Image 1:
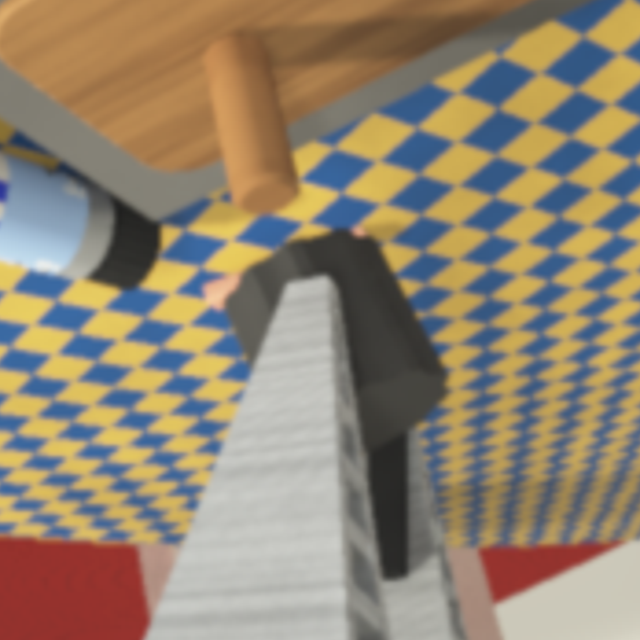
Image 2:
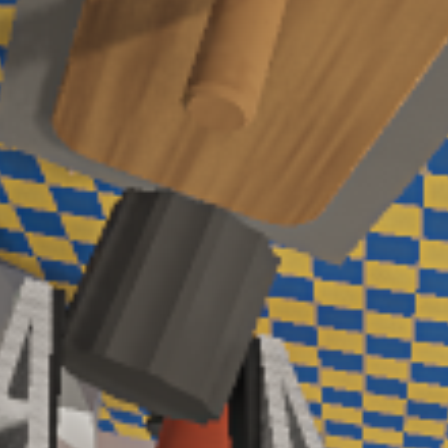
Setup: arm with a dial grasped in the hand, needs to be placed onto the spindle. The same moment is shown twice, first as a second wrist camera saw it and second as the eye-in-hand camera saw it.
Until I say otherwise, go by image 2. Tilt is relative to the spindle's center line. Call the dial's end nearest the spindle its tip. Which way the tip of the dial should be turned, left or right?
It should be turned to the left.
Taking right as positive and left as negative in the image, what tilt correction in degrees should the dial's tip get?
-5°
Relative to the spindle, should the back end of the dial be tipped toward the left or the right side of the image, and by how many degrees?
Toward the right side, 5 degrees
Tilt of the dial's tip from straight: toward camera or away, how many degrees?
Toward, 9°
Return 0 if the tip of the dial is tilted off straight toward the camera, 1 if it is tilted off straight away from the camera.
0
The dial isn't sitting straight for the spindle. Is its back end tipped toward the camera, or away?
Away
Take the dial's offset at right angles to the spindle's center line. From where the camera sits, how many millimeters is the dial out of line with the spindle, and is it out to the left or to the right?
1.8 mm, to the right
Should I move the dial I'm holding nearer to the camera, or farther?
I should move it nearer.
